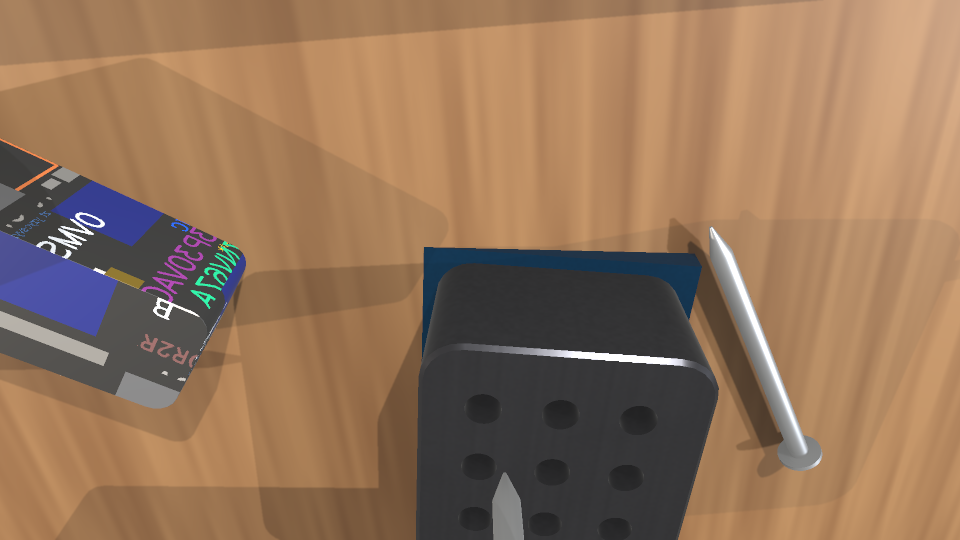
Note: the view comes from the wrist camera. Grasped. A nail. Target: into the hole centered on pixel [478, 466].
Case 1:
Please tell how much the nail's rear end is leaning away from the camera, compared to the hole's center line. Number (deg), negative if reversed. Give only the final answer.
-6
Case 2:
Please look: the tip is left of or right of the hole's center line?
Right
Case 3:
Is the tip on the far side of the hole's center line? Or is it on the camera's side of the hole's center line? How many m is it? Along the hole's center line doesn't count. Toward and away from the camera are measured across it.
Camera's side, 0.0054 m
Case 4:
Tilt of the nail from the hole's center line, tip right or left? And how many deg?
Left, 3°
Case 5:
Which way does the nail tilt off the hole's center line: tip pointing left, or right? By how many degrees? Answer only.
Left, 3°
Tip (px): (504, 474)
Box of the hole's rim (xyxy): [461, 453, 496, 480]
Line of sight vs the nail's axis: 39°
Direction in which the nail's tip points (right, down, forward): [0.00, -0.36, 0.93]
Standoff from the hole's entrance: 0.0067 m
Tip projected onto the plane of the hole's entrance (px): (505, 442)
